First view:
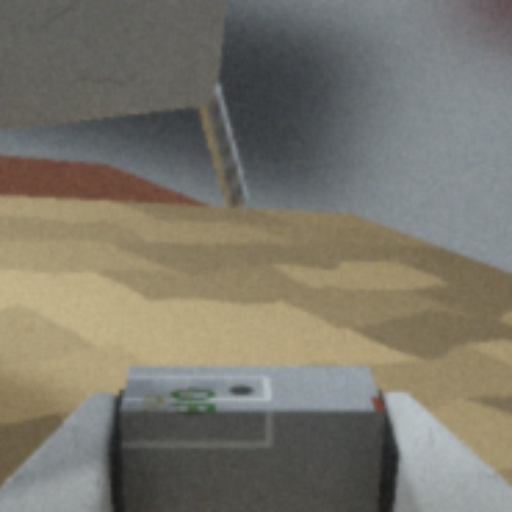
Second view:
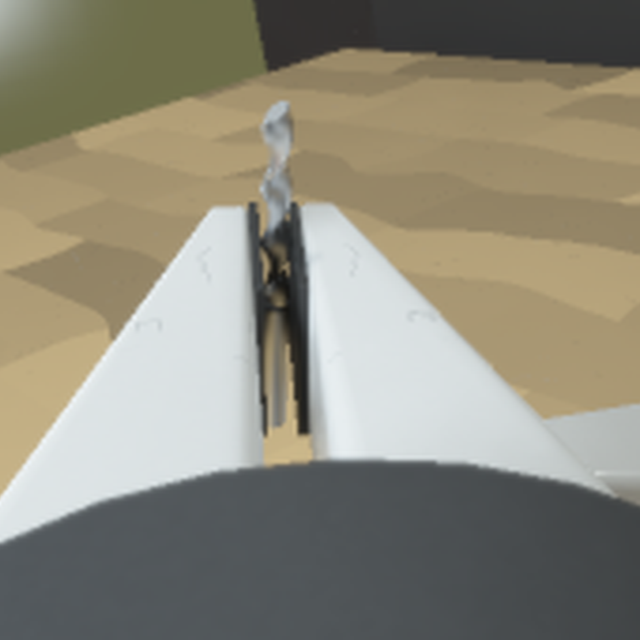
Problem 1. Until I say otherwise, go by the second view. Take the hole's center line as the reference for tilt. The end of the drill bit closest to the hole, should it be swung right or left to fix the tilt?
It should be swung right.
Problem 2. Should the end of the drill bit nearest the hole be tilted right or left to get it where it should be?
right
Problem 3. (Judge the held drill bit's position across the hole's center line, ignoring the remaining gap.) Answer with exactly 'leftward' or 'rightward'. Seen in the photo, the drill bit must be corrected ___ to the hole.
rightward
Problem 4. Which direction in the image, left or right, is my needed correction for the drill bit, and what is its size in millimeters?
Right, 3 mm
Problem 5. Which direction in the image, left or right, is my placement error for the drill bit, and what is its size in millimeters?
Left, 3 mm
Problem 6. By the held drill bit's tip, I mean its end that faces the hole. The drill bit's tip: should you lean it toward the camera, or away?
toward
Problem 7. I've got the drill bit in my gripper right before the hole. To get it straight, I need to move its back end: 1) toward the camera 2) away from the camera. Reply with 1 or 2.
2
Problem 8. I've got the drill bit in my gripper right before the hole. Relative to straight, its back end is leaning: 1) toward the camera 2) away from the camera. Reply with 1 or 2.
1
